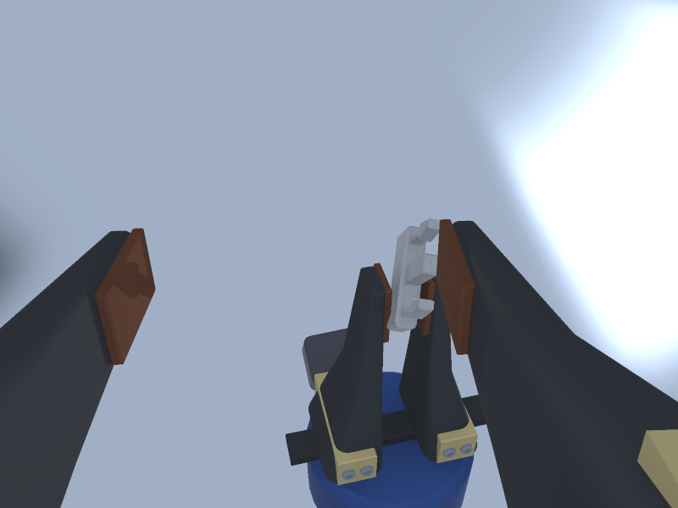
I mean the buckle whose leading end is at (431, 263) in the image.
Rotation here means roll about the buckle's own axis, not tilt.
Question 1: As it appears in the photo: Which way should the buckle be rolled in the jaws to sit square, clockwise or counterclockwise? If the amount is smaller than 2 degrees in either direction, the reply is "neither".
counterclockwise

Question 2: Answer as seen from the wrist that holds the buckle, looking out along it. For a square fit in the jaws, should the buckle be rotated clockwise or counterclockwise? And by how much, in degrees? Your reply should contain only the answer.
clockwise, 18.8 degrees

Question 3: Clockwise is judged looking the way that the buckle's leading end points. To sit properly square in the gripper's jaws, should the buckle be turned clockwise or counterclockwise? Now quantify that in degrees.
clockwise, 18.8 degrees

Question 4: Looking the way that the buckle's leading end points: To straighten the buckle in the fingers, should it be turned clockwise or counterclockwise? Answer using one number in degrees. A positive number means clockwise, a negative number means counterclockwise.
18.8

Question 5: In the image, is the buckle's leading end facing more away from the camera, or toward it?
toward
